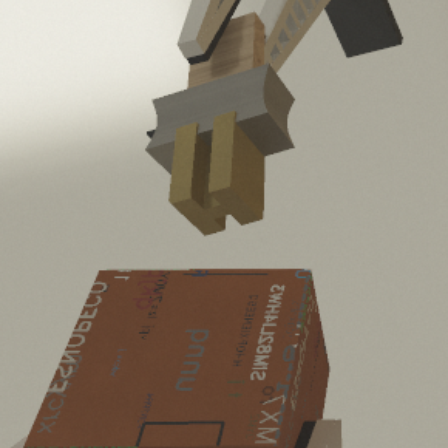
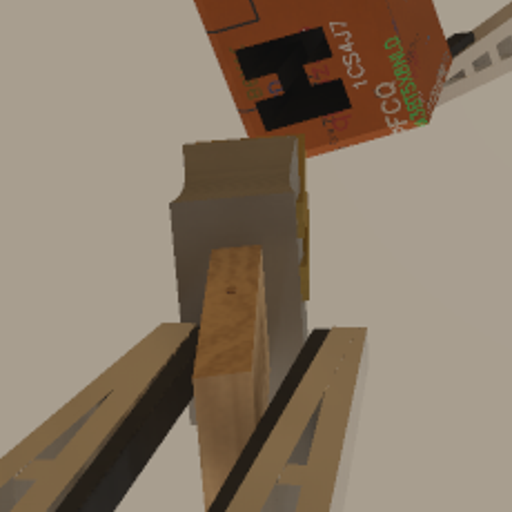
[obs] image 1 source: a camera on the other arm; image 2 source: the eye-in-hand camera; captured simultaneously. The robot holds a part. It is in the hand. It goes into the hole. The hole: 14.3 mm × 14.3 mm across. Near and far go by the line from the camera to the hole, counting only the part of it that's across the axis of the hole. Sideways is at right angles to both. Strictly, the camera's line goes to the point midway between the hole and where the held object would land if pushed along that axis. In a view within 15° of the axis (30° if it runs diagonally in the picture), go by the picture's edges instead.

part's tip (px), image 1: (217, 212)
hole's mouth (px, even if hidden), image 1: (206, 324)
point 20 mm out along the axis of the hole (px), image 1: (229, 245)
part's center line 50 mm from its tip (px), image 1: (228, 44)
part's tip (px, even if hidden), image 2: (253, 181)
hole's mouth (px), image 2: (293, 79)
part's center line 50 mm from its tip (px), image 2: (231, 412)
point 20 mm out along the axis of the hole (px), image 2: (259, 126)
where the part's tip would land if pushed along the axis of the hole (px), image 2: (304, 105)
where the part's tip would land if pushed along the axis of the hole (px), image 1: (181, 324)
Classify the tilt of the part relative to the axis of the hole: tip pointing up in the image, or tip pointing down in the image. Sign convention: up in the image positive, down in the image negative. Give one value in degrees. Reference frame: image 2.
4
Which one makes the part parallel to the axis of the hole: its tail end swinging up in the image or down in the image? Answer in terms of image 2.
up
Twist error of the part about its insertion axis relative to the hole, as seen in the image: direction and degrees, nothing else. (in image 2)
clockwise 17°
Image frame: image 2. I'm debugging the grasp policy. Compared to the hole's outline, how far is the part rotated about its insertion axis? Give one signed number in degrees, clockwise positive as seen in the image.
17°
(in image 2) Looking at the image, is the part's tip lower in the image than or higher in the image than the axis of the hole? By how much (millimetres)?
lower, 4.4 mm
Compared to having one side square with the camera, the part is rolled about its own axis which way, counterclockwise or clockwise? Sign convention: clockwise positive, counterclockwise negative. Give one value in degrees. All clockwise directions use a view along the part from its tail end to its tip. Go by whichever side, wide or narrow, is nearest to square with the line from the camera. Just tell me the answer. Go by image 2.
-8
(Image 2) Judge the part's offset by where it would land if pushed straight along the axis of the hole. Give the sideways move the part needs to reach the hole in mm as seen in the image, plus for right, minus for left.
-1.2 mm
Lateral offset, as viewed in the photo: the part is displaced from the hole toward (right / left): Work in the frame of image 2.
Right
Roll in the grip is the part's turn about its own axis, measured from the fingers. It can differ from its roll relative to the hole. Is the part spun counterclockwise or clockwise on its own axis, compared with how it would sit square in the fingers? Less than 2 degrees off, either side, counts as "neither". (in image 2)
neither
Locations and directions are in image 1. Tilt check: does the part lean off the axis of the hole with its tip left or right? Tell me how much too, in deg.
right, 11 degrees
